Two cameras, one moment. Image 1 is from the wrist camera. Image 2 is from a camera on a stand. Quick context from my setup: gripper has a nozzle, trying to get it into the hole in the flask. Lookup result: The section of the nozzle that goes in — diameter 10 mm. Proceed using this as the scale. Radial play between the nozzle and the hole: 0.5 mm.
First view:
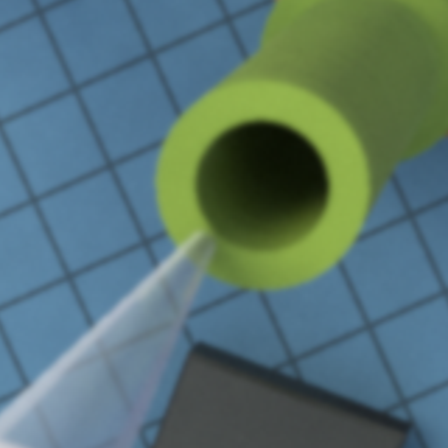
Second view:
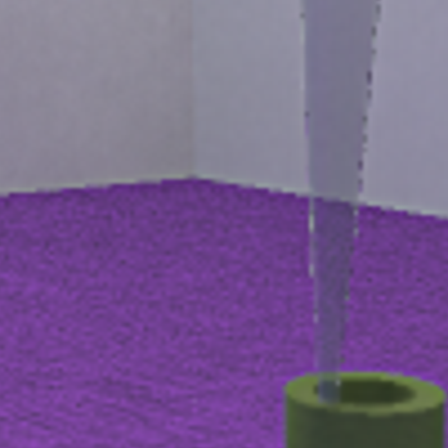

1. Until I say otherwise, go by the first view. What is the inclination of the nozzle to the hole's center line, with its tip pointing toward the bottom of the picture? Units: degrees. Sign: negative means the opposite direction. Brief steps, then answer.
Tip at (203, 243)
30 mm back along its center line: (105, 383)
If it were straight, that would be at (103, 358)
The difference has a component of 25.0 px toward the bottom of the picture
At about 14.78 px/mm, that's 25.0 / 14.78 = 1.7 mm
Its tail end leans asin(1.7 / 30) = 3° that way, so its tip points toward the top of the picture
Final answer: -3

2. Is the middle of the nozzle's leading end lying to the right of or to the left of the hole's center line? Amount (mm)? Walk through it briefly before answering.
Tip at (203, 243), hole at (262, 186)
Gap along the axis ≈ 0.2 mm
Pushed straight in, it lands at (203, 242)
Its miss has a component of 60.0 px to the left
Scale that way ≈ 12.42 px/mm
Offset = 60.0 / 12.42 = 4.8 mm
Final answer: Left, 4.8 mm

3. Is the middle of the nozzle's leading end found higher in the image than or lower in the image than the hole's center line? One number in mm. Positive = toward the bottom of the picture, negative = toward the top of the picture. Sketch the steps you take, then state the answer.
Tip at (203, 243), hole at (262, 186)
Gap along the axis ≈ 0.2 mm
Pushed straight in, it lands at (203, 242)
Its miss has a component of 56.5 px toward the bottom of the picture
Scale that way ≈ 12.17 px/mm
Offset = 56.5 / 12.17 = 4.6 mm
Final answer: 4.6
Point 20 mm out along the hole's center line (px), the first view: (209, 249)
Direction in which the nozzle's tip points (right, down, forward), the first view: [0.00, -0.16, 0.99]
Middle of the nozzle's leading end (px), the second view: (327, 401)
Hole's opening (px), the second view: (365, 391)
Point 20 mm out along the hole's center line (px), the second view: (368, 206)
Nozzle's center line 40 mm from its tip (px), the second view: (338, 28)
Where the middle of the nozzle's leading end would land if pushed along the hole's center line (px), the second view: (327, 403)

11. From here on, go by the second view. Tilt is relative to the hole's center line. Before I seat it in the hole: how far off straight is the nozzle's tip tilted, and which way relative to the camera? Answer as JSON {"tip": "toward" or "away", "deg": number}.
{"tip": "away", "deg": 3}

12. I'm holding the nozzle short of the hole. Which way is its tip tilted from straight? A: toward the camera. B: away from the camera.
B
